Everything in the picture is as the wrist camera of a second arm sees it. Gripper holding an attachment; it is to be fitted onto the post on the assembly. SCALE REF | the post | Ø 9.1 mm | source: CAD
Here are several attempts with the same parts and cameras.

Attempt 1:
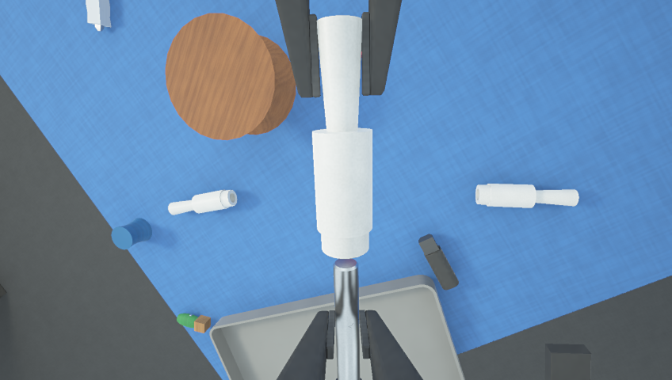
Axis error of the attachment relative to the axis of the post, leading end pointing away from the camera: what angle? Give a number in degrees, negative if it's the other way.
0
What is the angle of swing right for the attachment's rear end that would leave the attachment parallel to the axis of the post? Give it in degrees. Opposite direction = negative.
0
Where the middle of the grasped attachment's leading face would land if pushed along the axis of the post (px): (345, 262)

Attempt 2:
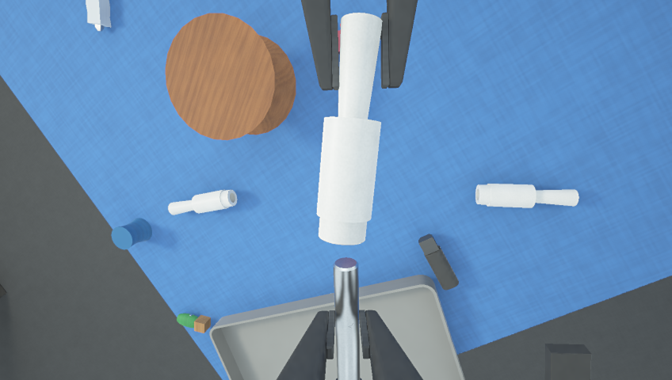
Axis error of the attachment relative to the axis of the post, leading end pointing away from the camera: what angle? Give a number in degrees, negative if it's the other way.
-8
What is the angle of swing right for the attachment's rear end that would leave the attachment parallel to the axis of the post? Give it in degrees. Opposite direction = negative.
-7
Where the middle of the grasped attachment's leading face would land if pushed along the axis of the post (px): (342, 260)
